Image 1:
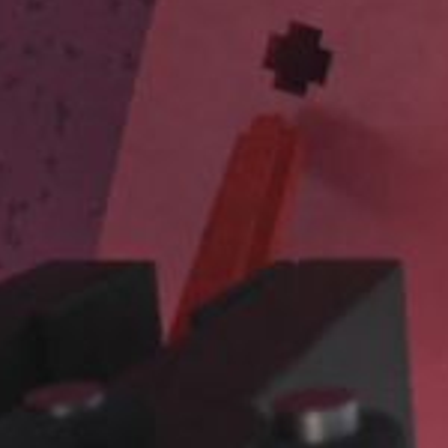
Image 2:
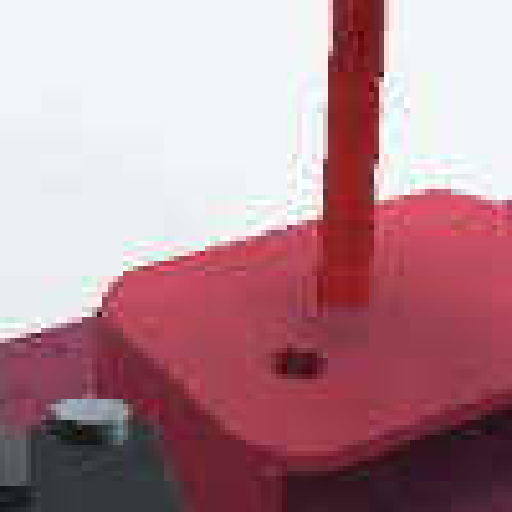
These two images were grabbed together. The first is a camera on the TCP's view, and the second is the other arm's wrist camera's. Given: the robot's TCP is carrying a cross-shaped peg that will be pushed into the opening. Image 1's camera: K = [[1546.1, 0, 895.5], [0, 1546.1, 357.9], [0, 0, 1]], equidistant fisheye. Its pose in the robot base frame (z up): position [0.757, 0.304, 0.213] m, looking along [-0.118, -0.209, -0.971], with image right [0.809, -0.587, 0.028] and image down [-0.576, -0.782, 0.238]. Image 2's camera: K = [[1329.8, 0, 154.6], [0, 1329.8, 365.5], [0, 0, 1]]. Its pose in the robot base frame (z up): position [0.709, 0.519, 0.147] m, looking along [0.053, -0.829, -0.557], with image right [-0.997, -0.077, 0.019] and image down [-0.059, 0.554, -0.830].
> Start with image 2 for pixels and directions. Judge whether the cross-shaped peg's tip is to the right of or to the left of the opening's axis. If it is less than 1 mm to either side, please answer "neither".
right
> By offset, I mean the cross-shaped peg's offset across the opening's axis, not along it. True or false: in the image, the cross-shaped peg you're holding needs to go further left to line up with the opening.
True
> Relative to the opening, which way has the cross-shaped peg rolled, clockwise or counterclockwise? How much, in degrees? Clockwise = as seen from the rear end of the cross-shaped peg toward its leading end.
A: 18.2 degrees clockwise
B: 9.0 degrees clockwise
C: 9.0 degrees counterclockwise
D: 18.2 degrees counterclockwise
D
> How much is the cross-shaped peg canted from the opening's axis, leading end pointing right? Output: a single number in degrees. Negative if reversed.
3.1
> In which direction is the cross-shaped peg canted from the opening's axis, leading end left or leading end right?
right
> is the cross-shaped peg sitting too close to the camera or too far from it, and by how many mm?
too far from the camera, 7.8 mm
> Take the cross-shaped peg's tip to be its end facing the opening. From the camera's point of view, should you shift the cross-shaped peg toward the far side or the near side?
The near side
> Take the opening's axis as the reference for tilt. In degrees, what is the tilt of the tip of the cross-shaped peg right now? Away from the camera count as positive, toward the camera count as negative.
-20.2°
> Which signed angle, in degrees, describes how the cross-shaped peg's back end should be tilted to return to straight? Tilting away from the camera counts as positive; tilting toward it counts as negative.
-20.2°
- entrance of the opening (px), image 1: (297, 59)
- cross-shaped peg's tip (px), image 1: (271, 144)
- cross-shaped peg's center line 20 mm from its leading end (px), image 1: (251, 210)
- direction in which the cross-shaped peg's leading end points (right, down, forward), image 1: [-0.25, -0.48, 0.84]
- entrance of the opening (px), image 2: (298, 363)
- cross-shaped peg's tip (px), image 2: (343, 304)
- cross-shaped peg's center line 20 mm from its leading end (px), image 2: (349, 181)
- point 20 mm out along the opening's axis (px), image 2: (308, 255)
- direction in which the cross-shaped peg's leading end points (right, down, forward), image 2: [-0.02, 0.97, 0.23]
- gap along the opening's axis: 7.2 mm
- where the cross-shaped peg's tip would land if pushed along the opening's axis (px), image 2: (338, 341)
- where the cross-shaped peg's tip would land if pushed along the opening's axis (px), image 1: (291, 138)
